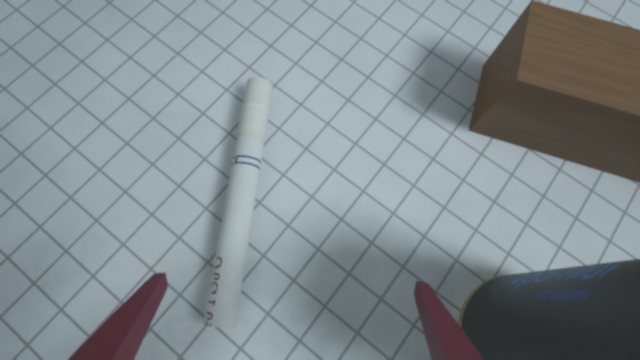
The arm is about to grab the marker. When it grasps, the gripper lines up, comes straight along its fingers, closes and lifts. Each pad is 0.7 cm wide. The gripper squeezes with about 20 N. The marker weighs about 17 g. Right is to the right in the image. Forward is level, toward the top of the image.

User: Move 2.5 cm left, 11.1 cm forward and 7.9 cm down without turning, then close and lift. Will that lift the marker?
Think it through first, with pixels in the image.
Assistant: Open fingertips: [196, 98] and [325, 103]
Their height above the table: 0.8 cm
Way in: clear.
The fingers overlap it by 1.5 cm from their tips.
Width at the pads: 1.6 cm
Once gripped, the pads press on it about 5° from head-on.
Weight: about 17 g
Center of mass: [241, 192]
The pads can hold that.
Answer: Yes

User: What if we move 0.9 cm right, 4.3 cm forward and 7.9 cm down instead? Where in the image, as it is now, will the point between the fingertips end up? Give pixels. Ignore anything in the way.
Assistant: [316, 209]

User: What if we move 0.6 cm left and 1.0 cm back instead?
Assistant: [270, 315]

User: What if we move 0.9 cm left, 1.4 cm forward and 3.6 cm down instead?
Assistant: [274, 251]

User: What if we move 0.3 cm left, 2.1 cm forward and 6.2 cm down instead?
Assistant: [291, 243]
